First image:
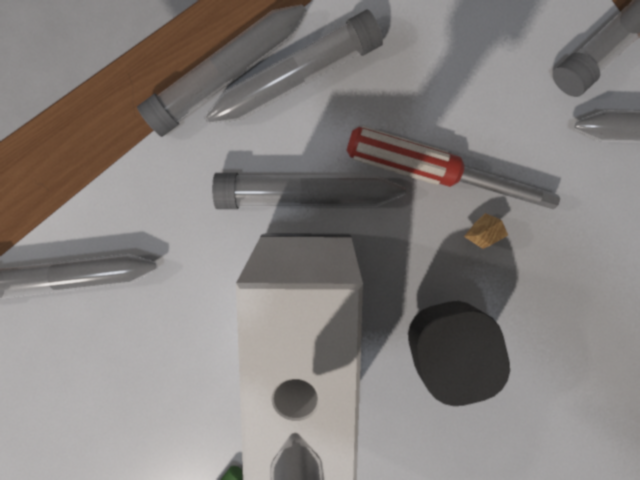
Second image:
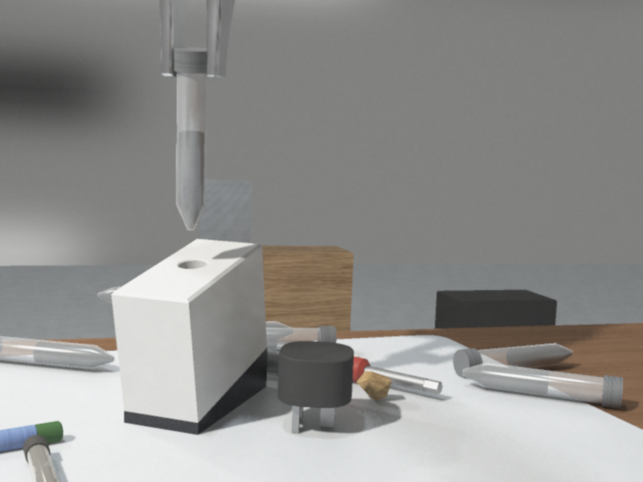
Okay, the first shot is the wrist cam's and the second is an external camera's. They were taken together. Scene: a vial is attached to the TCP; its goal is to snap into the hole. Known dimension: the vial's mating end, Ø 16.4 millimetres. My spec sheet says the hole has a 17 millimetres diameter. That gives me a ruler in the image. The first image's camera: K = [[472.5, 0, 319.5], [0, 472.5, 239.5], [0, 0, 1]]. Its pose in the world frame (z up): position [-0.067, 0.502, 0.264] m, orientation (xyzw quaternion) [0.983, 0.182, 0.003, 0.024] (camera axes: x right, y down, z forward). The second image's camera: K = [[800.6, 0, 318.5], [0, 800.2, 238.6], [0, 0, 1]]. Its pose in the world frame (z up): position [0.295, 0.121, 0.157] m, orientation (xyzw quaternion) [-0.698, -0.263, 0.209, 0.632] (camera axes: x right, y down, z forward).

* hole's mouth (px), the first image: (295, 399)
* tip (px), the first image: (294, 437)
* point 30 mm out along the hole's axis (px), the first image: (290, 453)
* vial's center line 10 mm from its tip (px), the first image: (295, 458)
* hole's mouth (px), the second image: (192, 263)
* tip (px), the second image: (190, 229)
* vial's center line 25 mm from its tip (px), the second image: (191, 187)
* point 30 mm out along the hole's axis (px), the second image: (188, 214)
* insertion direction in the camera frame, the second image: [0.02, 0.95, 0.30]
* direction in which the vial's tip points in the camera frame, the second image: [-0.06, 0.94, 0.32]
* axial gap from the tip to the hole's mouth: 2.1 cm
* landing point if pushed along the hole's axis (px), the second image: (193, 264)
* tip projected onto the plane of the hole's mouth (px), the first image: (297, 401)
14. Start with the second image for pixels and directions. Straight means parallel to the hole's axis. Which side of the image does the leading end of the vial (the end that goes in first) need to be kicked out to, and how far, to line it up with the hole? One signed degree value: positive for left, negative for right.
-5°
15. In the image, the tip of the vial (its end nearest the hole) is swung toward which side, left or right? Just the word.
left
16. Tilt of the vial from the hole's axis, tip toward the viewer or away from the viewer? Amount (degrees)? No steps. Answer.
away, 2 deg
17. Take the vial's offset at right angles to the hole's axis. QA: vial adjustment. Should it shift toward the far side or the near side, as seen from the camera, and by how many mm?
Far side, 1 mm
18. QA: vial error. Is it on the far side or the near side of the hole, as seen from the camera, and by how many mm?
Near side, 1 mm
